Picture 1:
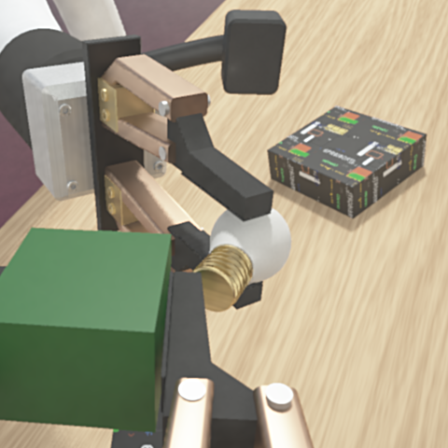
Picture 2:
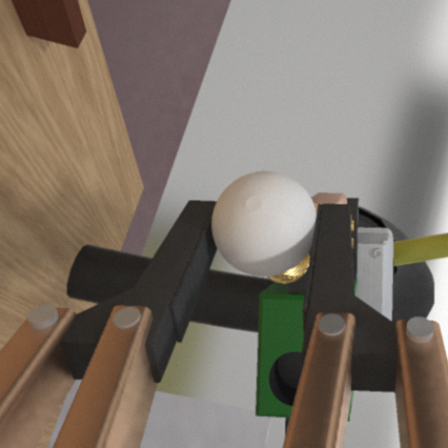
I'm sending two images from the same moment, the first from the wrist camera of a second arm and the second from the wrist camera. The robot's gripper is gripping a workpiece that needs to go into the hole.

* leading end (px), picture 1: (210, 290)
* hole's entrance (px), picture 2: (295, 378)
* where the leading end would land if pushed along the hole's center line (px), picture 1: (210, 296)

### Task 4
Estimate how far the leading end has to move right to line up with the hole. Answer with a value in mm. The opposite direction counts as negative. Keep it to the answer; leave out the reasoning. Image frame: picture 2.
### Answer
+2
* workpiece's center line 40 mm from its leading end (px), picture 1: (261, 227)
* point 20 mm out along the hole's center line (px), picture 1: (98, 240)

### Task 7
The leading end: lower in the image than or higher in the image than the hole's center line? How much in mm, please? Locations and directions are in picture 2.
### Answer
higher, 33 mm

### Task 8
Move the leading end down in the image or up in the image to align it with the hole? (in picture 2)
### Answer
down
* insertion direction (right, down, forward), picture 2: [0.07, 0.07, 0.99]

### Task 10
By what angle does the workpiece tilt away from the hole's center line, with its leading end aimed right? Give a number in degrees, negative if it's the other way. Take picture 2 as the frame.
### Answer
+1
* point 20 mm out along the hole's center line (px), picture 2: (282, 404)
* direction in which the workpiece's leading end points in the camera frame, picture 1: [-0.48, 0.42, -0.77]
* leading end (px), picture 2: (286, 260)
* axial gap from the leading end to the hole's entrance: 3 mm
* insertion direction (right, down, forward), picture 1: [-0.10, 0.50, -0.86]

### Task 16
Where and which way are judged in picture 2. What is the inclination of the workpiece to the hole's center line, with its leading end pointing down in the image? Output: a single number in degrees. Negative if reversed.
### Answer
+23

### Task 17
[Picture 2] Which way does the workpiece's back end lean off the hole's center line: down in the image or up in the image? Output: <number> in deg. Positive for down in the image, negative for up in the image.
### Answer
-23
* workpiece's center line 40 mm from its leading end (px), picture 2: (255, 205)
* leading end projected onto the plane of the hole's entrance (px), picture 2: (287, 259)
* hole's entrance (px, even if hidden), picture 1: (82, 279)
